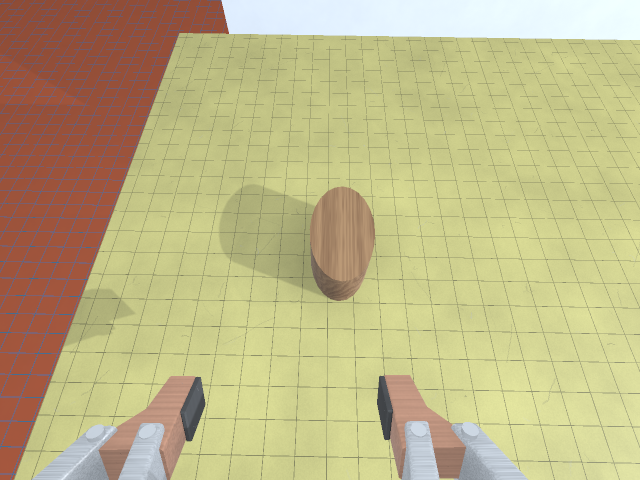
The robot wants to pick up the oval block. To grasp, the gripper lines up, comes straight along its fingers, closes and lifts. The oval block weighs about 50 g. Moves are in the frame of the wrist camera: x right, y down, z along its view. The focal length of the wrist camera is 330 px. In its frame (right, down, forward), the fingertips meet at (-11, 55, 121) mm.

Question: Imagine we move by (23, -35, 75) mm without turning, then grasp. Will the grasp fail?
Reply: Yes.

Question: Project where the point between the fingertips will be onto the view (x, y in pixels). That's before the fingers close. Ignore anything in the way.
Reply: (341, 273)

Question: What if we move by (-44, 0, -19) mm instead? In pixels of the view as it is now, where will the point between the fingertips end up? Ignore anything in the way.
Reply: (146, 416)

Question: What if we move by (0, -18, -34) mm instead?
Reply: (279, 381)

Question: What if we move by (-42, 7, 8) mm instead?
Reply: (185, 397)

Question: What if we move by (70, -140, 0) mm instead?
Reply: (480, 7)

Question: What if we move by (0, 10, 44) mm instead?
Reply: (298, 369)

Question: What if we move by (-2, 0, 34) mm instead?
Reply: (293, 356)

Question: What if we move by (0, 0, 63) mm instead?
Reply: (300, 338)

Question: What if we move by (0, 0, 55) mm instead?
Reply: (300, 342)
